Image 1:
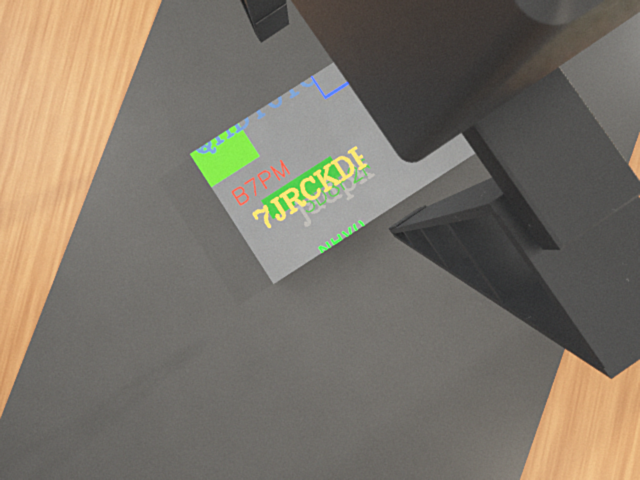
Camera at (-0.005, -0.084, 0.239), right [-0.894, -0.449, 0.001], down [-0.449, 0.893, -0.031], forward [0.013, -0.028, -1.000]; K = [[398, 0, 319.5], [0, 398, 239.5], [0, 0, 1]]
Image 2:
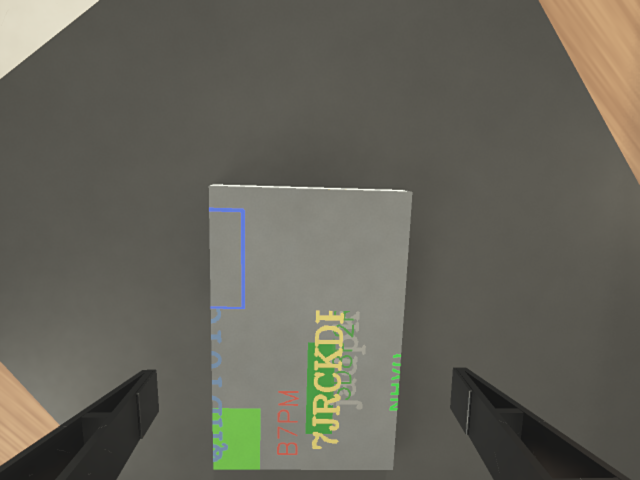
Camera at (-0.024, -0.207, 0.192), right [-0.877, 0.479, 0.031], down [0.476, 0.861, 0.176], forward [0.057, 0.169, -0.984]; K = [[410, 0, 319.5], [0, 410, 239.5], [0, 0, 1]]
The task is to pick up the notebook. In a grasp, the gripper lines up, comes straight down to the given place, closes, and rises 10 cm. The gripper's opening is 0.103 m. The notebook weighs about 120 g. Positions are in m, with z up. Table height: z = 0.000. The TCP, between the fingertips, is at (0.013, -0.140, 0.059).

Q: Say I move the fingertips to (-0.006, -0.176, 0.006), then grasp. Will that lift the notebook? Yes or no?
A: Yes

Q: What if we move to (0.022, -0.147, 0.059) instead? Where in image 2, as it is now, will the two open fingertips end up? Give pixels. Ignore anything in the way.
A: (123, 386) and (418, 383)

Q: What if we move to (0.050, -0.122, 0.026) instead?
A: (134, 422) and (368, 419)
